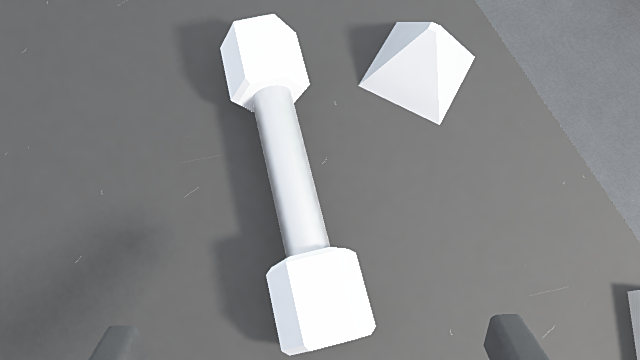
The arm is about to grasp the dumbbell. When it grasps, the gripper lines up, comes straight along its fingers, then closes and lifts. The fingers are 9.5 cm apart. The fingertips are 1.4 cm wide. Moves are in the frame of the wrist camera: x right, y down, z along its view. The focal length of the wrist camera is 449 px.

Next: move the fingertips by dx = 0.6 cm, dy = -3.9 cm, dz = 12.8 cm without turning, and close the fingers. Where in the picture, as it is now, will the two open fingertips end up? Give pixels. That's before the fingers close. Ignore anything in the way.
(244, 190) and (413, 186)

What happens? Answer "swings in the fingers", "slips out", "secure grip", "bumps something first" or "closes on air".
swings in the fingers

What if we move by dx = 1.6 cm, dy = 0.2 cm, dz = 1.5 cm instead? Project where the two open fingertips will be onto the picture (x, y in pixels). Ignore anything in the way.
(215, 329) and (520, 320)

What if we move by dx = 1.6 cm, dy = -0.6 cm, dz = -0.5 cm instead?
(198, 328) and (555, 317)

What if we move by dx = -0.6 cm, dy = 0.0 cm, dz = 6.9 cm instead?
(193, 284) and (414, 278)
